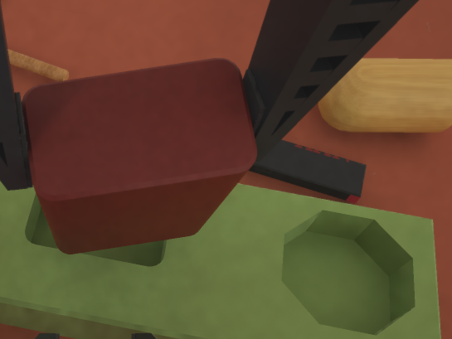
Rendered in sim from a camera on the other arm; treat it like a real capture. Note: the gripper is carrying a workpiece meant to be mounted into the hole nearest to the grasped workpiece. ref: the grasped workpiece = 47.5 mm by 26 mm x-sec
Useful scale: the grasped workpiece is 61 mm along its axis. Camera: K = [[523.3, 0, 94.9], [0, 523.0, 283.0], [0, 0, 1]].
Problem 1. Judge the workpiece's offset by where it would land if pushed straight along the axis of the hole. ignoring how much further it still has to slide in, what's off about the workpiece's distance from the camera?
it's too close
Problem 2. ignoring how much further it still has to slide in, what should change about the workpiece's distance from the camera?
make it farther
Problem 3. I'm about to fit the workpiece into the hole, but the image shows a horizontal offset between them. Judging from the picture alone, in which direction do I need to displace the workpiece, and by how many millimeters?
Left, 8 mm.
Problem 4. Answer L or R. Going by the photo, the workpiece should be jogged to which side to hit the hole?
L
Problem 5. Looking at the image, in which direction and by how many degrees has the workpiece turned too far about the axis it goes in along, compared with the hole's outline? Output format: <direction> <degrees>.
counterclockwise 21
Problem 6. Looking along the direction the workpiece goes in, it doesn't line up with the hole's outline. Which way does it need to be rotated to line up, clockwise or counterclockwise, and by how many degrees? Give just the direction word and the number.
clockwise 21
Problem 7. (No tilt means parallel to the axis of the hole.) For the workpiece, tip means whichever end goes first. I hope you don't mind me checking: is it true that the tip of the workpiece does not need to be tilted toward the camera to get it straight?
No
